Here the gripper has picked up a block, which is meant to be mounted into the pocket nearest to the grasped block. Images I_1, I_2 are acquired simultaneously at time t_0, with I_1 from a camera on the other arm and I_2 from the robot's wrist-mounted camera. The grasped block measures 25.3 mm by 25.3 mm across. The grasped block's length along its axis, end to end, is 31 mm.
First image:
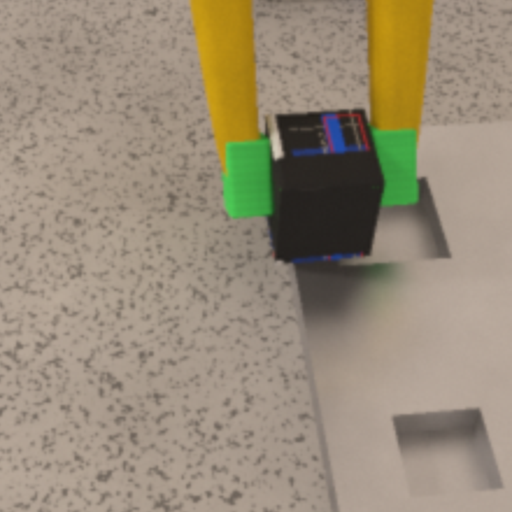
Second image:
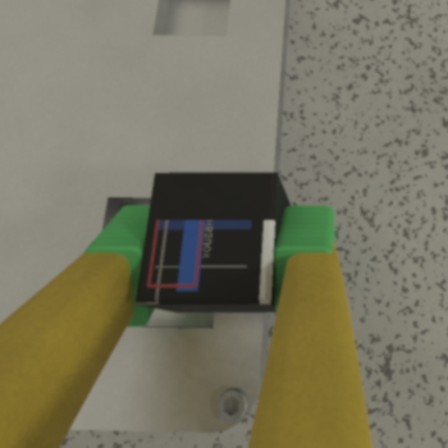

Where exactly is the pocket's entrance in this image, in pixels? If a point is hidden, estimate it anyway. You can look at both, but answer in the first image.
(384, 219)
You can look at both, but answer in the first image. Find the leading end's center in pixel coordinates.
(314, 225)
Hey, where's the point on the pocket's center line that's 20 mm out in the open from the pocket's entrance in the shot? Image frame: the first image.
(394, 166)
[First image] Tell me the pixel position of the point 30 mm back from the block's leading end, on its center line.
(324, 147)
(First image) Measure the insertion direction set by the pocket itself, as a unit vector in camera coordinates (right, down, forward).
[-0.02, 0.63, 0.78]
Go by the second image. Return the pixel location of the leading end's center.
(237, 256)
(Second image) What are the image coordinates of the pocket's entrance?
(158, 260)
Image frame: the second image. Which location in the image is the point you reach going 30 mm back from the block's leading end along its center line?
(209, 234)
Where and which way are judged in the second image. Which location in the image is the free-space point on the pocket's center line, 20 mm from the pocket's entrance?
(128, 252)
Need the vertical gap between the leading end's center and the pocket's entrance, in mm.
1 mm
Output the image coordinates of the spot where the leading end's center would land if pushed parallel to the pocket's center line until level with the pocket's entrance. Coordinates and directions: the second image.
(237, 257)
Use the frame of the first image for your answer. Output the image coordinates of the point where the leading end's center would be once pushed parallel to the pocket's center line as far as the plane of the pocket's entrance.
(314, 227)
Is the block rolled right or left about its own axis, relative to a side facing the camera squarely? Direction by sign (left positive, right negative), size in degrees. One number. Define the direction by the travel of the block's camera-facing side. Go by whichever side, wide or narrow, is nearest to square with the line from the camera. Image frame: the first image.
-15.2
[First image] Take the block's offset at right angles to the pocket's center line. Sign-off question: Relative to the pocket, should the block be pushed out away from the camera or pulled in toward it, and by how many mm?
Out away from the camera, 6 mm
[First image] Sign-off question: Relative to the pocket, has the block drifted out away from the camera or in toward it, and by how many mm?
In toward the camera, 6 mm
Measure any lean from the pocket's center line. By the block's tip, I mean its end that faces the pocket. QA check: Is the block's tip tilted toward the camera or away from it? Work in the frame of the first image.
The tip is tilted 3.1° away from the camera.
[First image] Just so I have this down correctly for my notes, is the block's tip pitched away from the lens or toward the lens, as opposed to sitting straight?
Away
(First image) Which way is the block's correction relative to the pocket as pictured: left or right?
Right
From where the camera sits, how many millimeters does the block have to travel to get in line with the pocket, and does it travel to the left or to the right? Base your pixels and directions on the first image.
18 mm, to the right
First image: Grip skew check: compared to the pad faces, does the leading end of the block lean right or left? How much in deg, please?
0.0 degrees
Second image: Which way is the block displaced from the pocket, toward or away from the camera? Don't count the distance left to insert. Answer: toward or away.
toward
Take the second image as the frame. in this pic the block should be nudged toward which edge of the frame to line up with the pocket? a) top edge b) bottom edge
b
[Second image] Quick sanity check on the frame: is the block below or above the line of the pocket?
Above
